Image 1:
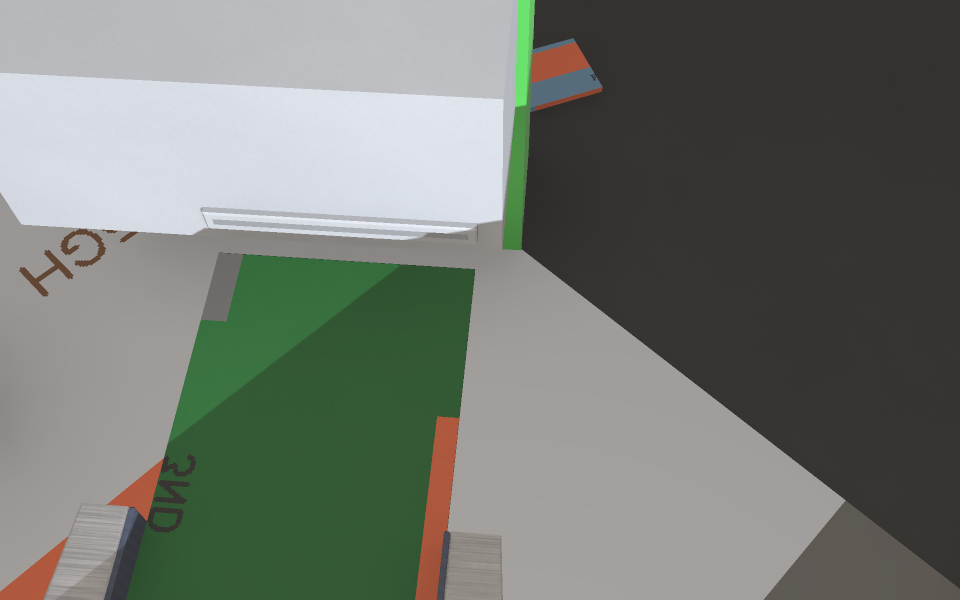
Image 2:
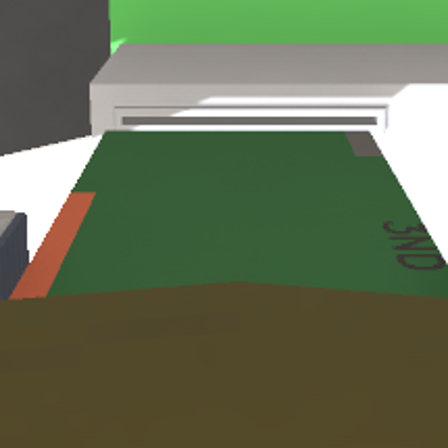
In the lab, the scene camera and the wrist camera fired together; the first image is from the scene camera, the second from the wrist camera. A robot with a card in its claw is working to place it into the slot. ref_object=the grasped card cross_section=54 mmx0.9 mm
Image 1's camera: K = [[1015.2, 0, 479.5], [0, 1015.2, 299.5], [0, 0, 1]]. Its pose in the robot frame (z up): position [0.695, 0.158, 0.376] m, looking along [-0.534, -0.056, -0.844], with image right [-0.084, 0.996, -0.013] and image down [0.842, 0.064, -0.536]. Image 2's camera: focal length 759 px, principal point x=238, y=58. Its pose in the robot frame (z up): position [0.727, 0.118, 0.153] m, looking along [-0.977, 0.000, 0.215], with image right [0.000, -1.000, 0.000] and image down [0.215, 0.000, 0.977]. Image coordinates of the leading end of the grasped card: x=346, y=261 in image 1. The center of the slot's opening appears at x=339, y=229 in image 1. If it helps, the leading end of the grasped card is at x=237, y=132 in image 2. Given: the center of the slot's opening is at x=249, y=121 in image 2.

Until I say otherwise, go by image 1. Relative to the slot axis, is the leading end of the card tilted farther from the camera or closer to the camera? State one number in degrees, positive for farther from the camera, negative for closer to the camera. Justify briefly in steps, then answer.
If it were straight, the card would be seen about 57° from end-on
It's seen about 58° from end-on
Its rear end leans 58 - 57 = 1° farther from the camera, so its leading end points closer to the camera
So: -1
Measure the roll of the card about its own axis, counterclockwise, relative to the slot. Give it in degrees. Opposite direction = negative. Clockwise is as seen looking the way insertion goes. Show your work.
Across its leading end, its midline runs from x=225, y=253 to x=468, y=269
Matched to the slot, that would run from x=225, y=253 to x=468, y=269
So it's rolled about 0°
So: 0
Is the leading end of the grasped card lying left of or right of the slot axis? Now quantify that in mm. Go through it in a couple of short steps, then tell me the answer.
Leading end at x=346, y=261, slot at x=339, y=229
Gap along the axis ≈ 8.0 mm
Pushed straight in, it lands at x=352, y=230
Its miss has a component of 12.5 px right
Scale that way ≈ 4.74 px/mm
Offset = 12.5 / 4.74 = 2.6 mm
So: 2.6 mm right
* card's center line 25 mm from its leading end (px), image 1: x=326, y=367
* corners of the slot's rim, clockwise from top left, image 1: x=214, y=219, x=465, y=234, x=465, y=239, x=216, y=224
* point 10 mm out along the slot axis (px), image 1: x=332, y=268
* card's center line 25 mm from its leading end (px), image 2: x=237, y=175
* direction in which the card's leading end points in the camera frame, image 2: [0.00, -0.20, 0.98]
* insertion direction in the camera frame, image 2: [0.00, -0.22, 0.98]
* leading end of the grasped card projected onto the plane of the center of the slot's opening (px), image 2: x=237, y=120
